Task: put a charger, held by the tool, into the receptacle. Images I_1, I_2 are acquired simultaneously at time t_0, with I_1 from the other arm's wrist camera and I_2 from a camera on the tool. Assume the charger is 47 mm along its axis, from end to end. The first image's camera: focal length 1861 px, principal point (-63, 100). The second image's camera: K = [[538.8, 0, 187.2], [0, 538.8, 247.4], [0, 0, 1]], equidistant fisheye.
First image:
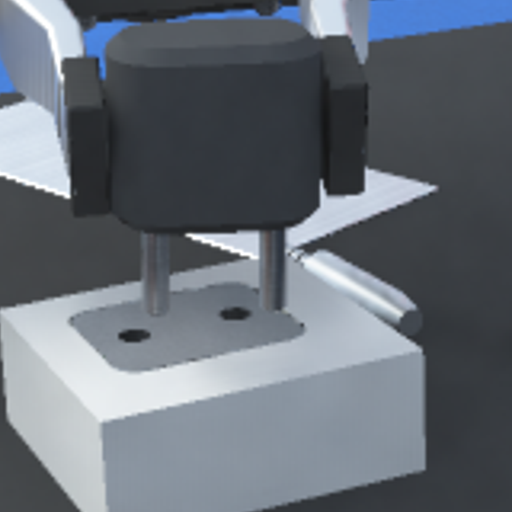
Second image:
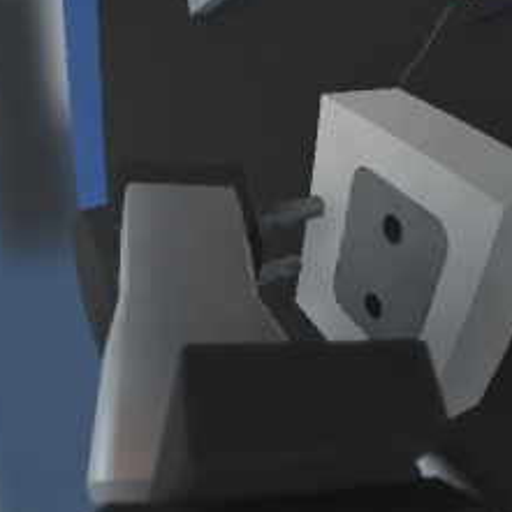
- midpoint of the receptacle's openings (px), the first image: (185, 324)
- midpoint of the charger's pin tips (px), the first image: (214, 310)
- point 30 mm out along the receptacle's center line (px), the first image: (175, 160)
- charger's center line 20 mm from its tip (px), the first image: (213, 195)
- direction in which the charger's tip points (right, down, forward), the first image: [0.05, 0.96, 0.28]
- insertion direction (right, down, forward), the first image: [0.09, 0.96, 0.28]
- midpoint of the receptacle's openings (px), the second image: (382, 269)
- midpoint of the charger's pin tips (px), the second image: (308, 236)
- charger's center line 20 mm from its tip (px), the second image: (221, 259)
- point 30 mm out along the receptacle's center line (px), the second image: (249, 309)
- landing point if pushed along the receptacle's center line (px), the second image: (341, 228)
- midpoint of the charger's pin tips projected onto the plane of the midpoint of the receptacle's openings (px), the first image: (216, 357)

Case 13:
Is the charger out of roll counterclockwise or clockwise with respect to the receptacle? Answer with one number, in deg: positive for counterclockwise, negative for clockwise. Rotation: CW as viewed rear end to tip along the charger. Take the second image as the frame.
-18

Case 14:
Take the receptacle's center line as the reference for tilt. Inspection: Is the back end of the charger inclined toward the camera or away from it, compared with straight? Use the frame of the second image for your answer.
The back end is inclined 2° away from the camera.

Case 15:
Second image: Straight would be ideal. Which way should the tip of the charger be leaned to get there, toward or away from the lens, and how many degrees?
Away from the lens, 2°

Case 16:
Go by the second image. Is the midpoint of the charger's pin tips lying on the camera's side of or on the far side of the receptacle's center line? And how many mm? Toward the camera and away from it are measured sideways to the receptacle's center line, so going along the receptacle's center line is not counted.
10.5 mm to the far side

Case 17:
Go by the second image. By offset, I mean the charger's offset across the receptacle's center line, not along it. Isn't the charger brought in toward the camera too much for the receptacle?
No

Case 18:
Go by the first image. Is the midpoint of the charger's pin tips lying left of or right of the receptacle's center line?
right

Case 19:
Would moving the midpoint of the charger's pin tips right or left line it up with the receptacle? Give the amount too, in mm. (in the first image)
5.0 mm left

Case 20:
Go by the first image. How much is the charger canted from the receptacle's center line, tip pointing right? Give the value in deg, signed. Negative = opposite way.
-2

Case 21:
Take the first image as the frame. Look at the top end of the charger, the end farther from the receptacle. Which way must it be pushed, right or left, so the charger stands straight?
Left

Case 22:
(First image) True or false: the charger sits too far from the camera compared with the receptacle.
False

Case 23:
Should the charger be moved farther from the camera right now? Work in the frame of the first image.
Yes
